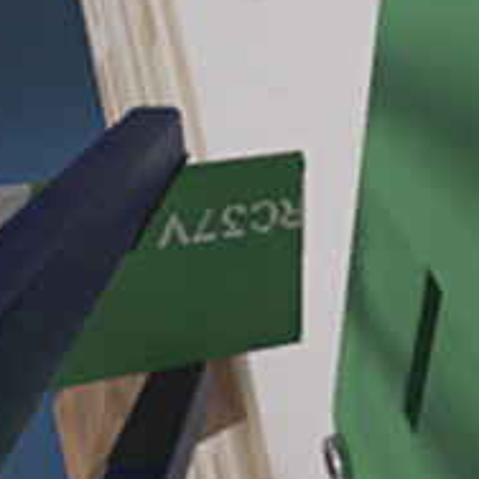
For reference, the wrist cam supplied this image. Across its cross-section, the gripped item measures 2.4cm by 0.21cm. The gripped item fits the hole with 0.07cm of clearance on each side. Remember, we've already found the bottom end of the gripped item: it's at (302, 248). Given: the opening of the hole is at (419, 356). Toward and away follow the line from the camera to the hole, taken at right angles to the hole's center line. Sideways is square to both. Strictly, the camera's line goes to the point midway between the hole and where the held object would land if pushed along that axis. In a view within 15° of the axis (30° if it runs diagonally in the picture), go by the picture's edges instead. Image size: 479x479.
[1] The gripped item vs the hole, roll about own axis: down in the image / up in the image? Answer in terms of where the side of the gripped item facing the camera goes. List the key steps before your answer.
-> Across its leading end, its midline runs from (301, 337) to (304, 154)
Matched to the hole, that would run from (296, 314) to (309, 174)
So it's rolled about 17° up in the image
So: up

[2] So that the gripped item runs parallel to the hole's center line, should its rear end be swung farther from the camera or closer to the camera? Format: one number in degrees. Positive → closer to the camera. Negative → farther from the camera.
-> 5

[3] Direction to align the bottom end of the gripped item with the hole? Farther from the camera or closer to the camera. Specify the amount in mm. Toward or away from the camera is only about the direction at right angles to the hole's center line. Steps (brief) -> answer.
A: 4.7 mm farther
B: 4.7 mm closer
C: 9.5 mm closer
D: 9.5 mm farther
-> Leading end at (302, 248), hole at (419, 356)
Gap along the axis ≈ 6.8 mm
Pushed straight in, it lands at (357, 230)
Its miss has a component of 26.4 px farther from the camera
Scale that way ≈ 2.79 px/mm
Offset = 26.4 / 2.79 = 9.5 mm
So: C

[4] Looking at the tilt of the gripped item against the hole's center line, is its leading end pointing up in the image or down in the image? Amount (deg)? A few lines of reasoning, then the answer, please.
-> Leading end at (302, 248)
20 mm back along its center line: (114, 277)
If it were straight, that would be at (118, 306)
The difference has a component of 30.6 px up in the image
At about 9.72 px/mm, that's 30.6 / 9.72 = 3.1 mm
Its rear end leans asin(3.1 / 20) = 9° that way, so its leading end points down in the image
So: down, 9 degrees
